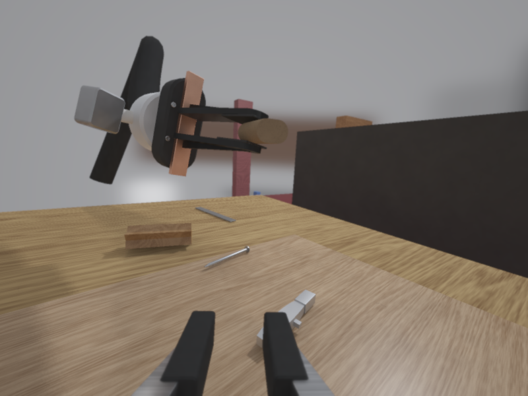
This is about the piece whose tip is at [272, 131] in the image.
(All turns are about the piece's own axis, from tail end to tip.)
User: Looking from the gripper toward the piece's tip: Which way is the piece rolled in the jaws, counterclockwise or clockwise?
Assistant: clockwise
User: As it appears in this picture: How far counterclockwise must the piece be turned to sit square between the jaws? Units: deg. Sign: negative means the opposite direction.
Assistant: -10.9
